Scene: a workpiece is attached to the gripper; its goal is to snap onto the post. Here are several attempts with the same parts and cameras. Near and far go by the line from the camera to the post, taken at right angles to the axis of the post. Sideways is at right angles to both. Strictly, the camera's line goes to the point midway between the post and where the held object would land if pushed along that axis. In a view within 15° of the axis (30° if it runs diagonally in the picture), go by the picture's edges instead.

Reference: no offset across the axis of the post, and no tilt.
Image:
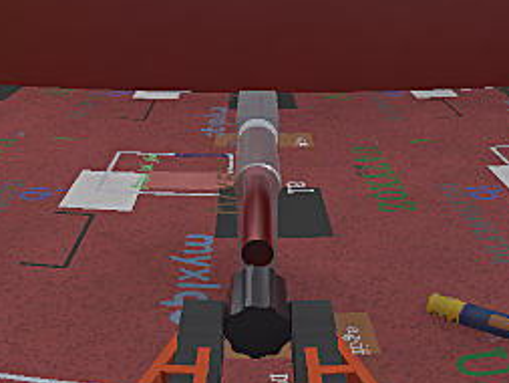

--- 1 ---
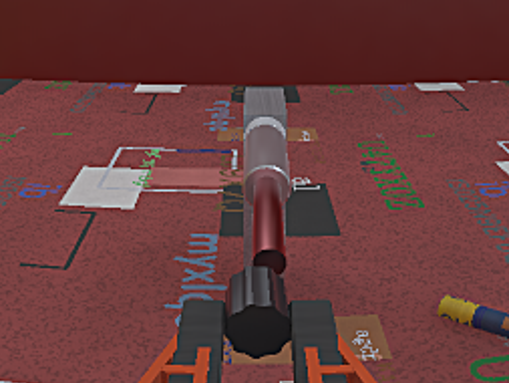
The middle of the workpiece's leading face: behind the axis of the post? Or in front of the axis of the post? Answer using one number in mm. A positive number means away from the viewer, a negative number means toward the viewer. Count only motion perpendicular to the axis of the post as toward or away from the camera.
1.8
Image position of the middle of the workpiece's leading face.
(256, 290)
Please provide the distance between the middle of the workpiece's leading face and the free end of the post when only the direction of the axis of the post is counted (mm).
11.2

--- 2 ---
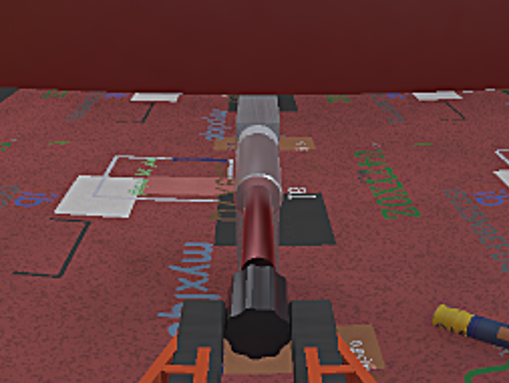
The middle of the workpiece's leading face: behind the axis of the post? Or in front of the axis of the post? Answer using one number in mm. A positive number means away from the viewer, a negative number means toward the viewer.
0.1
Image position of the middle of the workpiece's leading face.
(258, 289)
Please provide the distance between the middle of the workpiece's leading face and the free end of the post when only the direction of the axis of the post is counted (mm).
9.1

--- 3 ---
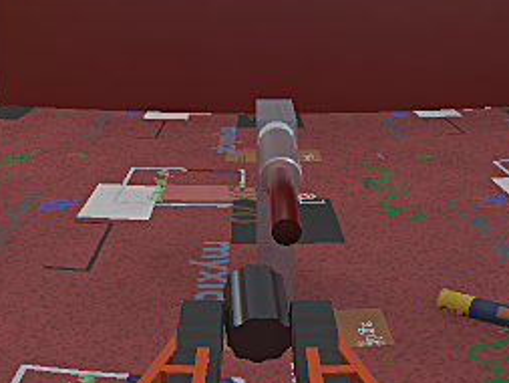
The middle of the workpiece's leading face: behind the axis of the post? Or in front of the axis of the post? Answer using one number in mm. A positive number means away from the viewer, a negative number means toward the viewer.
-1.3
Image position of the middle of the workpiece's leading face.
(253, 286)
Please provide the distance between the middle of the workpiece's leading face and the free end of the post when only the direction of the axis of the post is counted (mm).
37.9

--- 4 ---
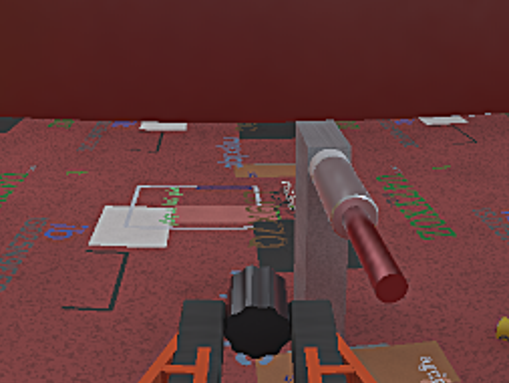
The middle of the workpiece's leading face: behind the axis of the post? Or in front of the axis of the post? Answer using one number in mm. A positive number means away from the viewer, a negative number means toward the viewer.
-13.9
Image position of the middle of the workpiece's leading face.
(257, 290)
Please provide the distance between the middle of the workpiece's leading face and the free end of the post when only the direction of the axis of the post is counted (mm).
5.3

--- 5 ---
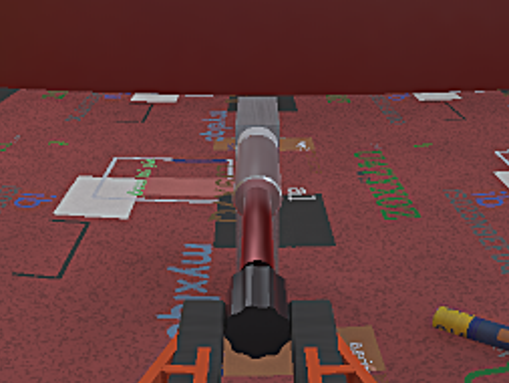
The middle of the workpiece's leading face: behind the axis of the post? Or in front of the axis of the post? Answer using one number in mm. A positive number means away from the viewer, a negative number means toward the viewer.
0.0
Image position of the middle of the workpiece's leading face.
(257, 290)
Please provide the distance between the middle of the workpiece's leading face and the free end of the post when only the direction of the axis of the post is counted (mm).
8.1

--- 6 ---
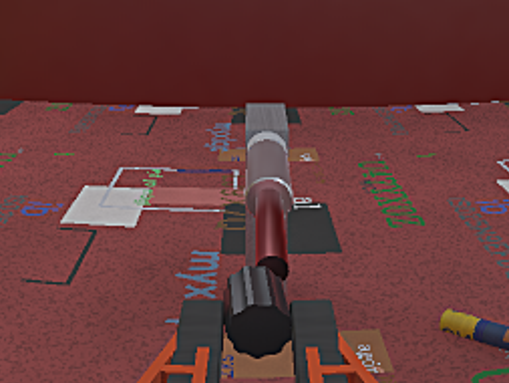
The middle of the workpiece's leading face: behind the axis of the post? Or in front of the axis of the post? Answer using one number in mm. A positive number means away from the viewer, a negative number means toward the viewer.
-0.3
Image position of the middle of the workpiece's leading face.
(253, 291)
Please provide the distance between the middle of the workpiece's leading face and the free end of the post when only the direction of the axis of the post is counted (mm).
12.1

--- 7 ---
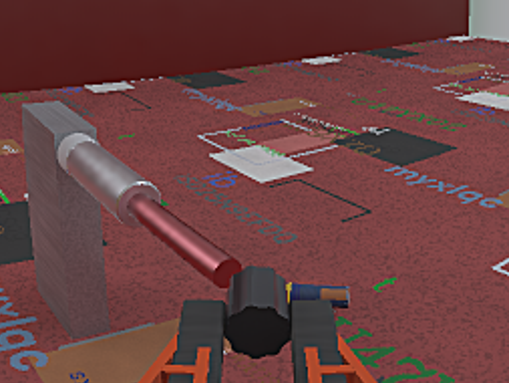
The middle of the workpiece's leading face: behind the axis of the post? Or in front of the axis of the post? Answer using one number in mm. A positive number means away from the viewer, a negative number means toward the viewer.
-1.1
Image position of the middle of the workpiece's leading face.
(257, 290)
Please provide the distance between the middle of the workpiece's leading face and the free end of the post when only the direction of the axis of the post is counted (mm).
13.6
